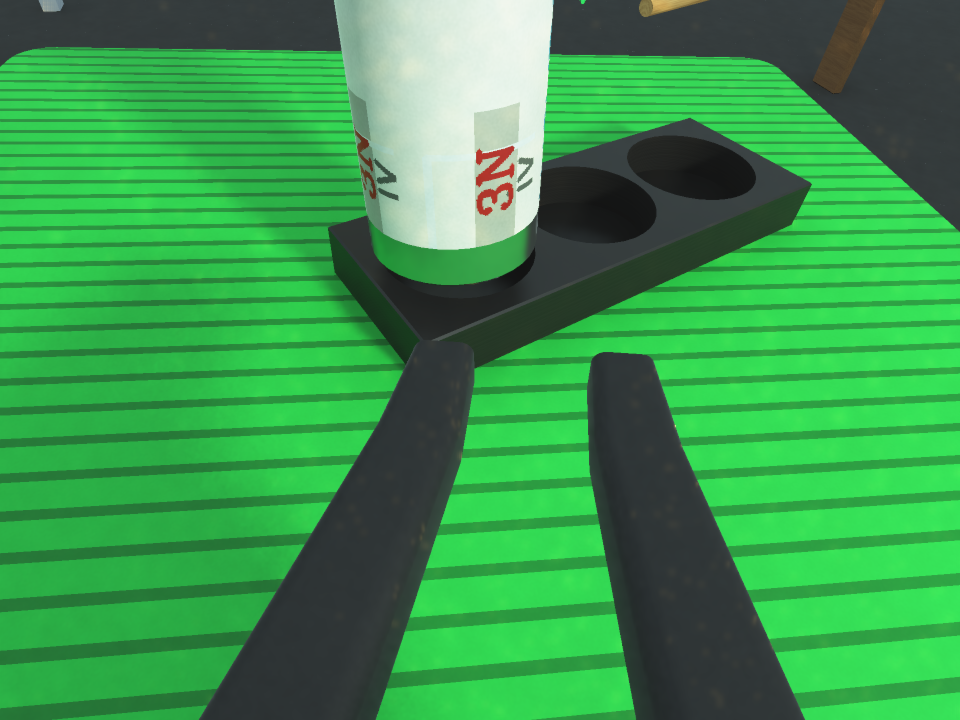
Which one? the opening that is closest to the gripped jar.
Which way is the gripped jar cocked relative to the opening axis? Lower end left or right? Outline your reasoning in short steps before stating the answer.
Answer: Lower end at (454, 240)
50 mm back along its center line: (447, 68)
If it were straight, that would be at (458, 72)
The difference has a component of 11.3 px left
At about 4.05 px/mm, that's 11.3 / 4.05 = 2.8 mm
Its rear end leans asin(2.8 / 50) = 3° that way, so its lower end points right
Final answer: Right

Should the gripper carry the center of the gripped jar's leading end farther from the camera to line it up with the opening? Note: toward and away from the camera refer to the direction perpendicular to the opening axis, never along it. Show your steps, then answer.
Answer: Lower end at (454, 240), opening at (457, 246)
Gap along the axis ≈ 8.9 mm
Pushed straight in, it lands at (453, 264)
Its miss has a component of 17.2 px closer to the camera
Scale that way ≈ 1.89 px/mm
Offset = 17.2 / 1.89 = 9.1 mm
Final answer: Yes

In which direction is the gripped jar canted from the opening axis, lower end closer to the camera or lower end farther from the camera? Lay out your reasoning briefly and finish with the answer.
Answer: If it were straight, the gripped jar would be seen about 54° from end-on
It's seen about 57° from end-on
Its rear end leans 57 - 54 = 3° farther from the camera, so its lower end points closer to the camera
Final answer: Closer

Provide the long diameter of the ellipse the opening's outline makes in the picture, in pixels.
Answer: 156

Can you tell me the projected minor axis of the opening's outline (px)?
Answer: 94

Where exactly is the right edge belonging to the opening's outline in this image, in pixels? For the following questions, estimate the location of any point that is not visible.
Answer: (535, 249)

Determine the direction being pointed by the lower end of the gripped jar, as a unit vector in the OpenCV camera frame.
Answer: [0.01, 0.72, 0.69]

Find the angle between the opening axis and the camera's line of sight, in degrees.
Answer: 54
